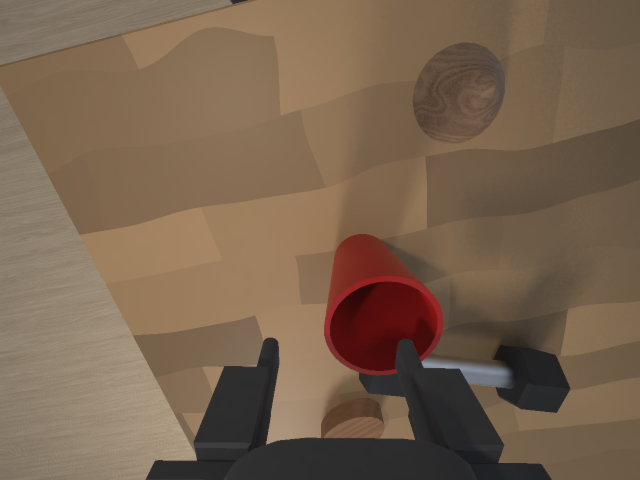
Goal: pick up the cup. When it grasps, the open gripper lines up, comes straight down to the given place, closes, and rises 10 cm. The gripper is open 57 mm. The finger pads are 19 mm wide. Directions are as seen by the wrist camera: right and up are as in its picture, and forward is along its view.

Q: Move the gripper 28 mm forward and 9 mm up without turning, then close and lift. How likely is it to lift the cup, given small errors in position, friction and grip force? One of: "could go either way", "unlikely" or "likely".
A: could go either way
